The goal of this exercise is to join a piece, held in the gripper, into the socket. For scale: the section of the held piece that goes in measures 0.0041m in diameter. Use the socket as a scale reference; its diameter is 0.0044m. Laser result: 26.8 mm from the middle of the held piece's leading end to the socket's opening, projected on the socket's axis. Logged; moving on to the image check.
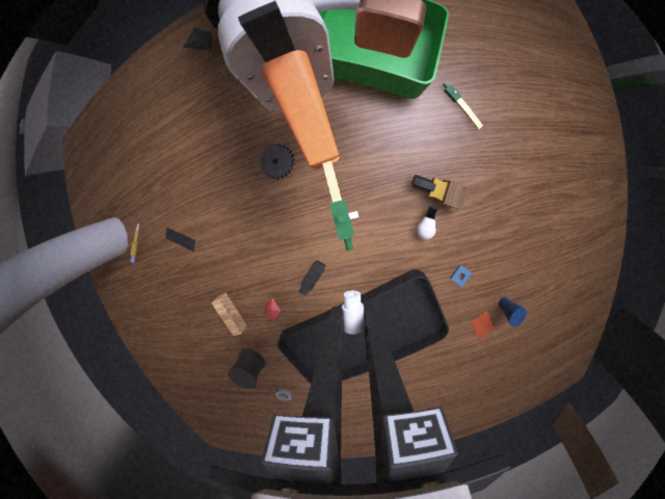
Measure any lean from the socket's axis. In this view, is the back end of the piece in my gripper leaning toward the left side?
Yes

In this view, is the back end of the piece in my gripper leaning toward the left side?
Yes

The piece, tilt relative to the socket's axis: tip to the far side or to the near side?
near side

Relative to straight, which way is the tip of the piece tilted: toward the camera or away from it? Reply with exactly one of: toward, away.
toward

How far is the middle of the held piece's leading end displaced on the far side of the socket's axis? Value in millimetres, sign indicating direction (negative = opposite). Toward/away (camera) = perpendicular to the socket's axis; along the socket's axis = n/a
1.4
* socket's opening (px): (352,294)
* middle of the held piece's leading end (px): (349,249)
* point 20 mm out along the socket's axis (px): (350,261)
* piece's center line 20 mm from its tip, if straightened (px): (348,213)
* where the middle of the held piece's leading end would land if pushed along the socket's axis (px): (351,293)
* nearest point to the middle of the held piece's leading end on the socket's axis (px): (350,250)
